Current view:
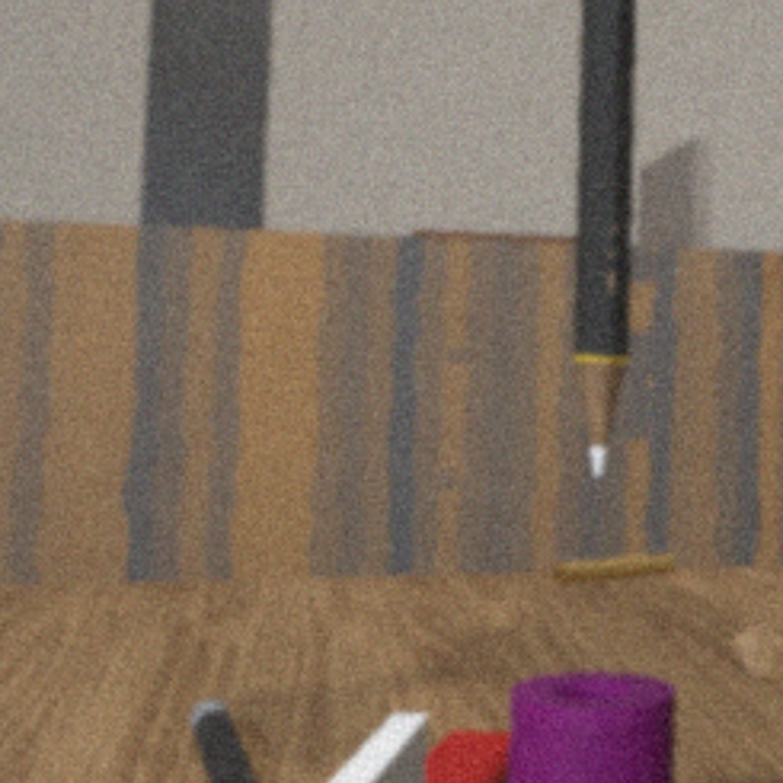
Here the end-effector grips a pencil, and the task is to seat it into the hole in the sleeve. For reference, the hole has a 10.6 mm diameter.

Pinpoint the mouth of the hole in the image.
(593, 689)
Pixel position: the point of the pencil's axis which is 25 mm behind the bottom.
(602, 310)
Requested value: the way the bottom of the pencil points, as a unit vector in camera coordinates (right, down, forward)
[-0.02, 1.00, -0.08]
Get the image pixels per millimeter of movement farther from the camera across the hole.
1.5
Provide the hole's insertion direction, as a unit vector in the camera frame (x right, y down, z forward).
[-0.02, 1.00, -0.08]
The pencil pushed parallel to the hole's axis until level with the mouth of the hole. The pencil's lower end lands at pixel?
(593, 689)
